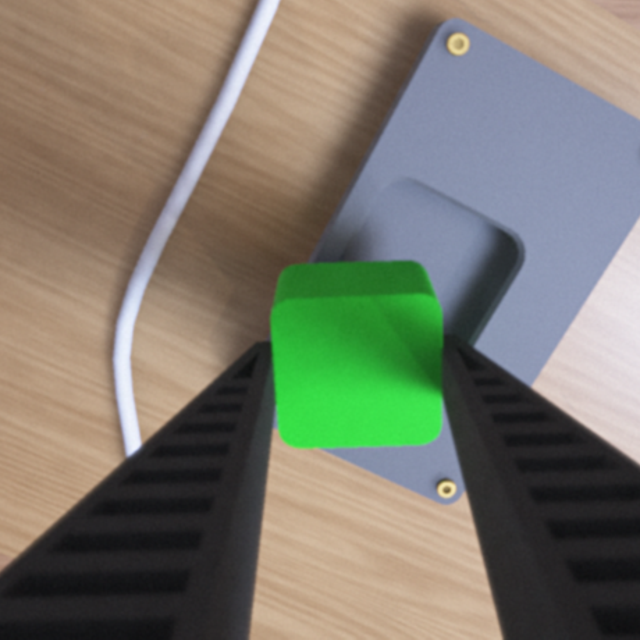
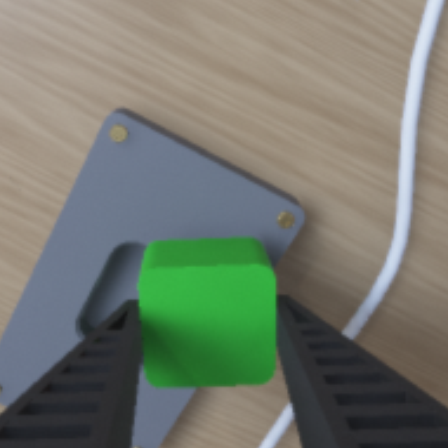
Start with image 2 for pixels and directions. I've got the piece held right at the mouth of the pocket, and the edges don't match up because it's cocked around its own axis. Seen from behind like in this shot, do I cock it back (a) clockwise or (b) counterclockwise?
a
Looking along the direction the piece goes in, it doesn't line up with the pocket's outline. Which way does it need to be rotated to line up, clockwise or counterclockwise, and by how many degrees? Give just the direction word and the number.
clockwise 30
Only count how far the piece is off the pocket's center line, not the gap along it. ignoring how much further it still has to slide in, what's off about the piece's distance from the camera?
it's too close
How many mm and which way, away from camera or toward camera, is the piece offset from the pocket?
13.4 mm toward the camera.
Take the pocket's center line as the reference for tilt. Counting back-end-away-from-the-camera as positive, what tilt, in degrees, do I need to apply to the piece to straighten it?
3 degrees
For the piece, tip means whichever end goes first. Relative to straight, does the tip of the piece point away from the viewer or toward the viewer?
away
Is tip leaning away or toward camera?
away
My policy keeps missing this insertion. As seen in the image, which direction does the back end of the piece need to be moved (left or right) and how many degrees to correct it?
Left, 2 degrees
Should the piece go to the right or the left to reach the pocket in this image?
The left
